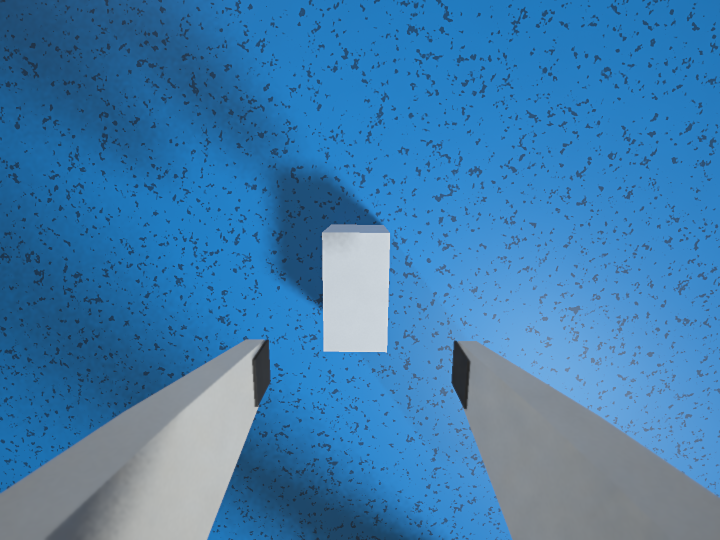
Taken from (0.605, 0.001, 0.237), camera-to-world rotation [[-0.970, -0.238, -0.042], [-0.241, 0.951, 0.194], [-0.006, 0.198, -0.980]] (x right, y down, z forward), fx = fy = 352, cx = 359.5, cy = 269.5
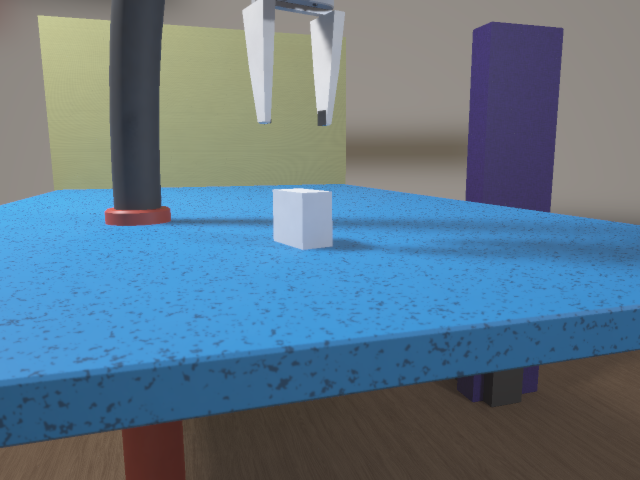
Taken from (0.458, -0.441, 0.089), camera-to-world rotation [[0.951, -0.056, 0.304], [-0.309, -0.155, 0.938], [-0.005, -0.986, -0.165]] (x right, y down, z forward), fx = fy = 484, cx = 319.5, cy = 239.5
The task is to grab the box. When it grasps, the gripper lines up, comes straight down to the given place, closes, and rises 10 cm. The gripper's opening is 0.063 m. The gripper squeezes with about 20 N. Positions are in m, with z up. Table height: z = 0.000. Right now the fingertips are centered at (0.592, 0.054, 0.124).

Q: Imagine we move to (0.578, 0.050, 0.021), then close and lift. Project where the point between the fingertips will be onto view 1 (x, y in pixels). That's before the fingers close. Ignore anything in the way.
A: (385, 286)

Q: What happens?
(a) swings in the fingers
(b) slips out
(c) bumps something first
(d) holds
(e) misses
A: c
